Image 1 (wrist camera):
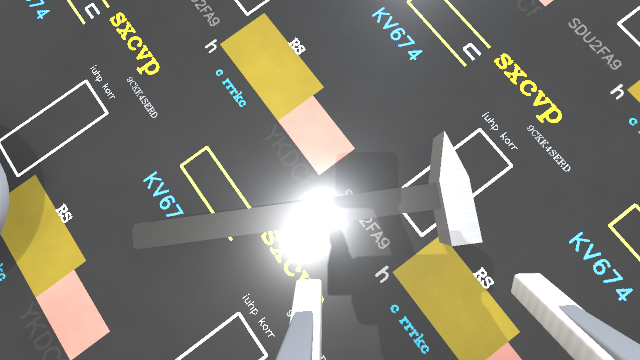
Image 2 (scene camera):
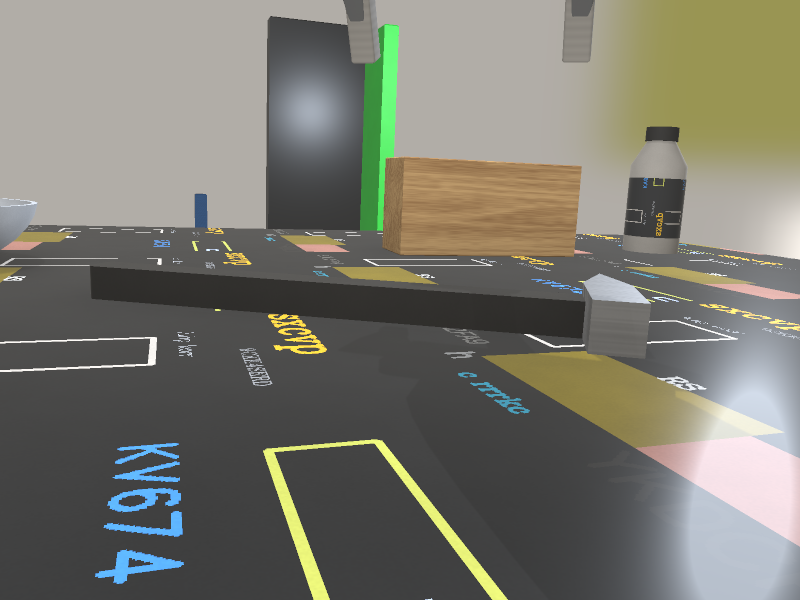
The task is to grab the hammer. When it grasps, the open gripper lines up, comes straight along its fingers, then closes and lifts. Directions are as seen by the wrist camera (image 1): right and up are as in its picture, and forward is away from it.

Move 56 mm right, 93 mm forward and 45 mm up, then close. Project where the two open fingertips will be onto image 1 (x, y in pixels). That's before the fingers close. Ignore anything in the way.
(399, 172) and (494, 168)

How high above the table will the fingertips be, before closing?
14 mm

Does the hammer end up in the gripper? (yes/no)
yes

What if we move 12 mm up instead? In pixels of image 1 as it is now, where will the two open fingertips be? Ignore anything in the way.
(322, 254) and (511, 248)

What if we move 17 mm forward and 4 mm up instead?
(322, 262) and (481, 257)
